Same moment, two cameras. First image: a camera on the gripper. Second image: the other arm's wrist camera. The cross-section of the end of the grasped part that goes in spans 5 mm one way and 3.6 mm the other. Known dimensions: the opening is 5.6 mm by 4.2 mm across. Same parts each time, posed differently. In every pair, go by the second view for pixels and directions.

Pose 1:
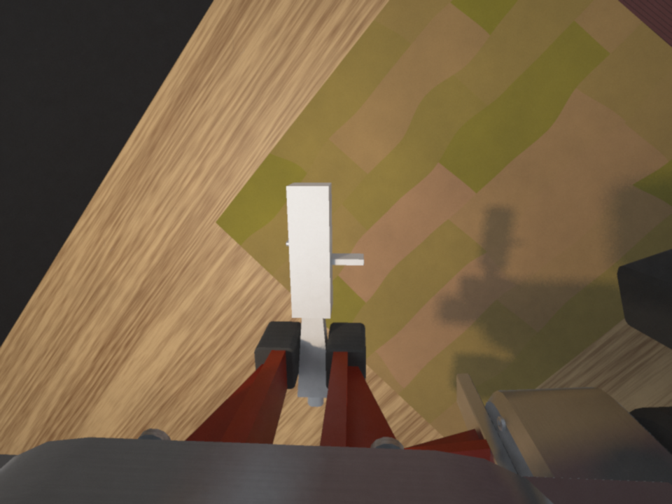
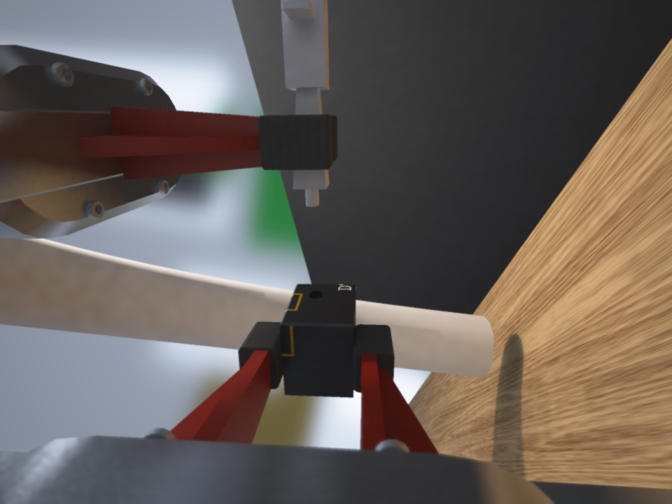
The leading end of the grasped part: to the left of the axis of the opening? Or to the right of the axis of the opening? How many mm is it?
0.0 mm
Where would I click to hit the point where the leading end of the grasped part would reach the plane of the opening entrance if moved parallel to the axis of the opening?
(315, 294)
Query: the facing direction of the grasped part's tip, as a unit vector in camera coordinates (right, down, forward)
[0.01, 0.94, 0.34]

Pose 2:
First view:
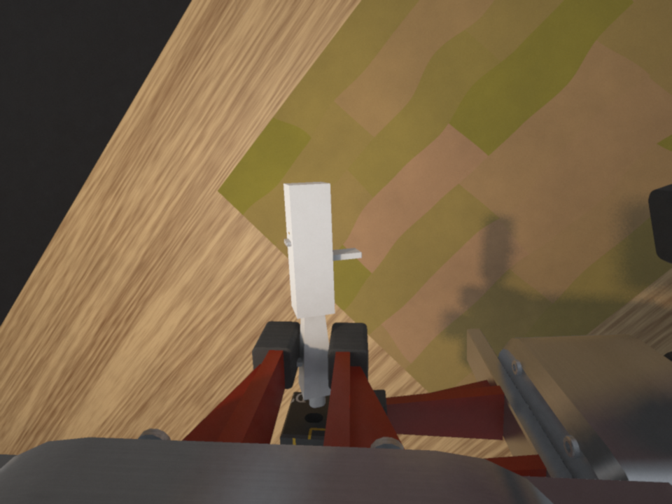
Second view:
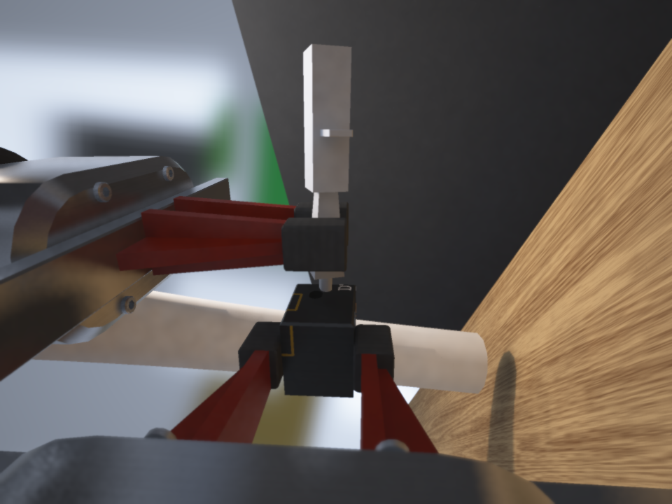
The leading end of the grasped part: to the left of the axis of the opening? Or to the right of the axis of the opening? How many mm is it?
3.1 mm right
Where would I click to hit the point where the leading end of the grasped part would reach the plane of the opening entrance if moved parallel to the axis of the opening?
(325, 295)
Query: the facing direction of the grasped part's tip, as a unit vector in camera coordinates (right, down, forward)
[-0.01, 0.95, 0.31]

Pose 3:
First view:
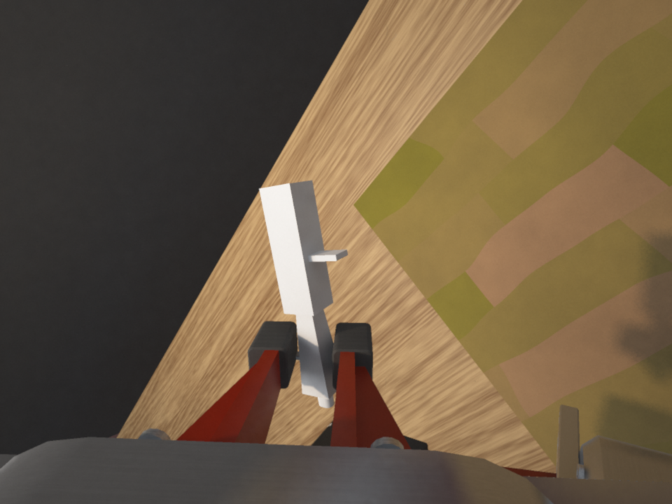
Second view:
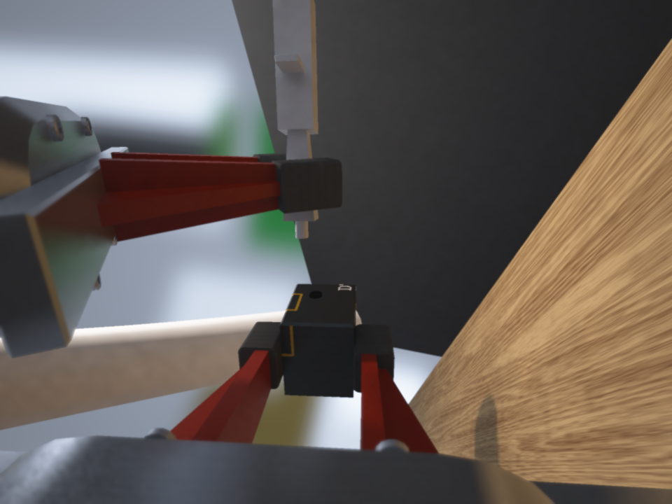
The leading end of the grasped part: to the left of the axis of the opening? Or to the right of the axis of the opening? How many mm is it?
3.5 mm left
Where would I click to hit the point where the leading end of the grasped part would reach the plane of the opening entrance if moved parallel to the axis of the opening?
(304, 292)
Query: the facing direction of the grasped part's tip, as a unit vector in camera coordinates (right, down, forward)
[0.01, 0.99, 0.17]
